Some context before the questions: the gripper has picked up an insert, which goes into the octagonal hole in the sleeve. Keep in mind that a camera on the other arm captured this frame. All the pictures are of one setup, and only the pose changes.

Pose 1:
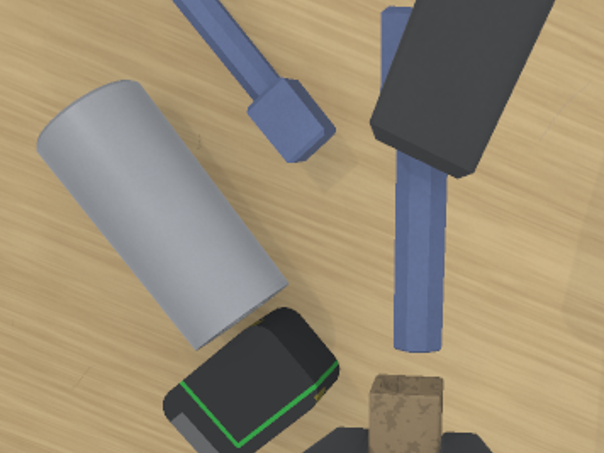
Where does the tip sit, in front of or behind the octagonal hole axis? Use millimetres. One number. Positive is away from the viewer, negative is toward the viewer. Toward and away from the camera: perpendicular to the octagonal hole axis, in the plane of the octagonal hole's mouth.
0

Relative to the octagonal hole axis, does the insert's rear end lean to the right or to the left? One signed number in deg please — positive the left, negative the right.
0

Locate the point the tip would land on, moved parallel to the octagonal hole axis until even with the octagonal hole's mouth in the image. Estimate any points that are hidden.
(416, 385)

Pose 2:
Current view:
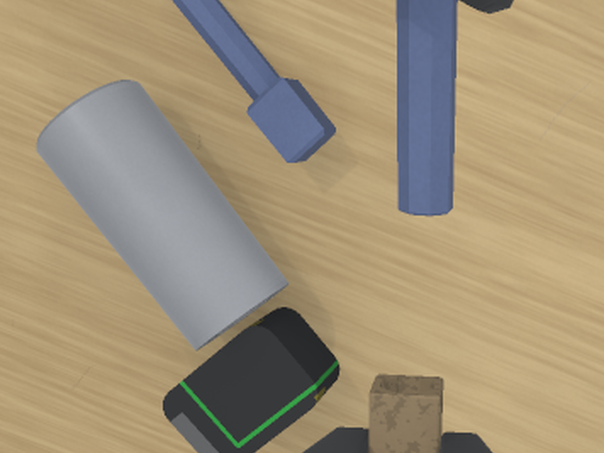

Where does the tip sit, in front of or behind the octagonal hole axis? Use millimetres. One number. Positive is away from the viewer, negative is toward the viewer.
-4

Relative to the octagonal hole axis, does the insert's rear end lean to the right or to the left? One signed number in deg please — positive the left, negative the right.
1

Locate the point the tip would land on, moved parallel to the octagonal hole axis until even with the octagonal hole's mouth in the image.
(420, 392)

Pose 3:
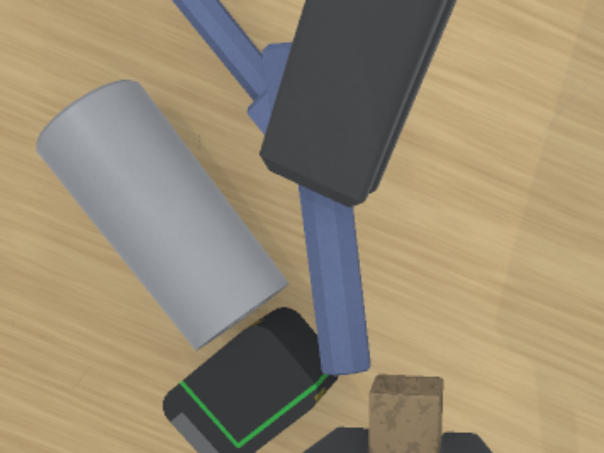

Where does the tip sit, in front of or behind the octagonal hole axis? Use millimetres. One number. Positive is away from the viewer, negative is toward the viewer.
2

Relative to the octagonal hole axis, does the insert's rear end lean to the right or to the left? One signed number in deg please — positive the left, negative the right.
7

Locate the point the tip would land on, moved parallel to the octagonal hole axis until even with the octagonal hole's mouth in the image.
(347, 381)

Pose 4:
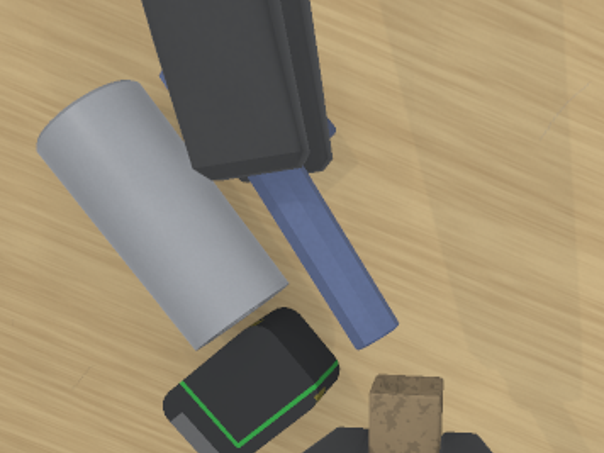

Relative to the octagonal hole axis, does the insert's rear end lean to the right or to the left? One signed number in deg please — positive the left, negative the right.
33

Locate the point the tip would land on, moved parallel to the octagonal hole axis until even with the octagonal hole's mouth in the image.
(378, 383)

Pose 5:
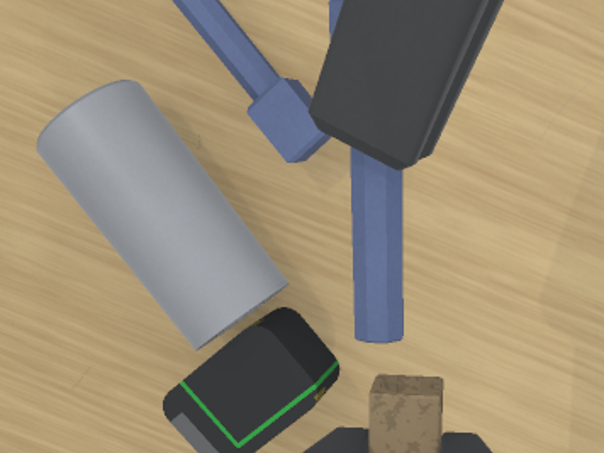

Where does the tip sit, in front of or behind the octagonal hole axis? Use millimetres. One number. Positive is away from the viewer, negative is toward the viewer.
1

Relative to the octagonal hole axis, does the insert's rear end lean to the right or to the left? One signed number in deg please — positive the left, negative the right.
1

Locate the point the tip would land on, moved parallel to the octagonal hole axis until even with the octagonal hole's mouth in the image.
(379, 381)

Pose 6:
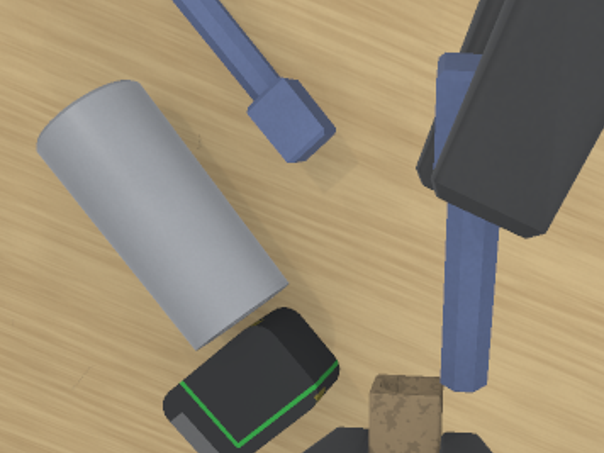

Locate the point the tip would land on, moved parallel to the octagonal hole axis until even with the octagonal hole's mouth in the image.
(463, 387)

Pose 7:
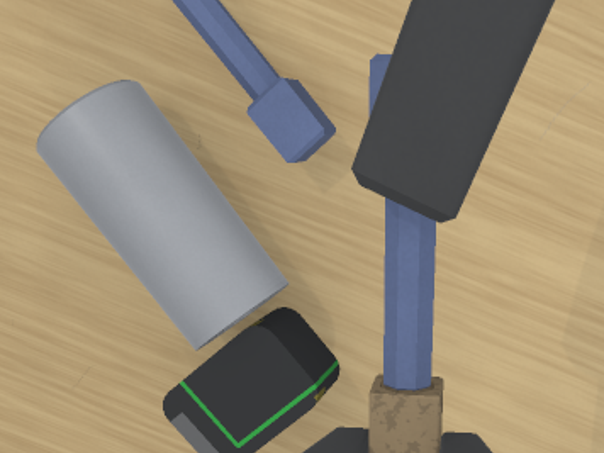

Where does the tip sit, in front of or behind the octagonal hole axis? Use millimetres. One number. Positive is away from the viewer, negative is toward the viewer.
0

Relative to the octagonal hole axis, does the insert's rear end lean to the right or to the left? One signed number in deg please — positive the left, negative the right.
0

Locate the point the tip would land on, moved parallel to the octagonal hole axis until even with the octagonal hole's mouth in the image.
(407, 384)

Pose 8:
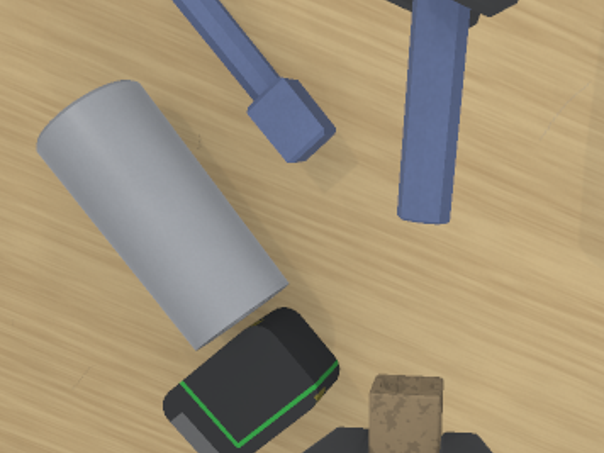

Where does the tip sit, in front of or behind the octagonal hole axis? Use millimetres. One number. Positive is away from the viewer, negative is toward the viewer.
0

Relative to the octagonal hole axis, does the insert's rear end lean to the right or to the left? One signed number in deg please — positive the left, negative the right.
-3

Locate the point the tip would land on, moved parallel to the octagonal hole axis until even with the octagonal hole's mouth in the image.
(418, 384)
